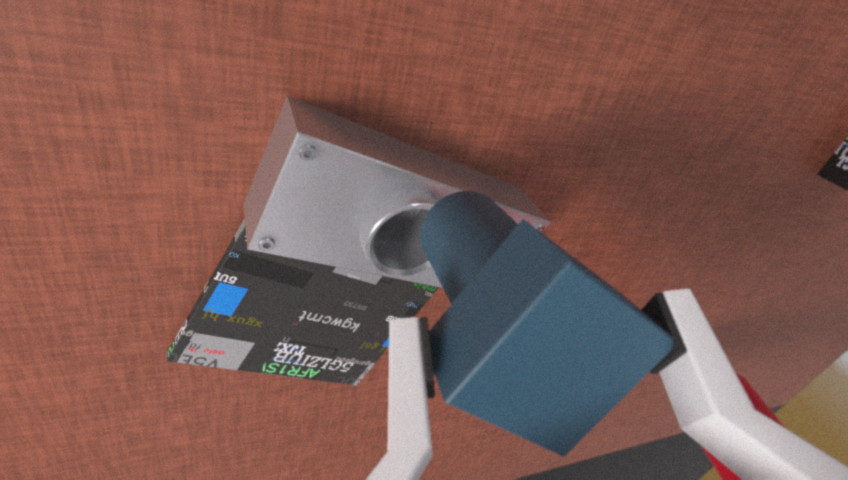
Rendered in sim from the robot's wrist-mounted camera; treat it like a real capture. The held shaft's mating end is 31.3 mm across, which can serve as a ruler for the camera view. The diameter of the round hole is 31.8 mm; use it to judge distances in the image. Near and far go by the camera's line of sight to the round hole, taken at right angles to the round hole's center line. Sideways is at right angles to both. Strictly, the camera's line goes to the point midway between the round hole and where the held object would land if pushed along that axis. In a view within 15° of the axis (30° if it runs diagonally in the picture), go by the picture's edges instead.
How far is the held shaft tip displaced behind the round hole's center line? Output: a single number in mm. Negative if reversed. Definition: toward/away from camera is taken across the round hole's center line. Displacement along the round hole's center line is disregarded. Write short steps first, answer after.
Tip at (462, 232), round hole at (412, 243)
Gap along the axis ≈ 20.5 mm
Pushed straight in, it lands at (442, 200)
Its miss has a component of 22.0 px toward the viewer
Scale that way ≈ 1.84 px/mm
Offset = 22.0 / 1.84 = 12.0 mm
=> -12.0

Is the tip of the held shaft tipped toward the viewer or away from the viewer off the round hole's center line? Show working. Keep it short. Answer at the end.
Tip at (462, 232)
50 mm back along its center line: (518, 306)
If it were straight, that would be at (532, 337)
The difference has a component of 27.4 px toward the viewer
At about 1.97 px/mm, that's 27.4 / 1.97 = 13.9 mm
Its tail end leans asin(13.9 / 50) = 16° that way, so its tip points away from the viewer
=> away

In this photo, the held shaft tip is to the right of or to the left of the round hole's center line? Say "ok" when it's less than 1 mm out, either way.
right
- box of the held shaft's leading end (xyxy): [420, 190, 503, 270]
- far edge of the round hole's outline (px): (426, 265)
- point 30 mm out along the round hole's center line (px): (437, 294)
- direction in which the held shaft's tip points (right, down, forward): [-0.22, -0.41, 0.89]
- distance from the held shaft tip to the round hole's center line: 22.5 mm
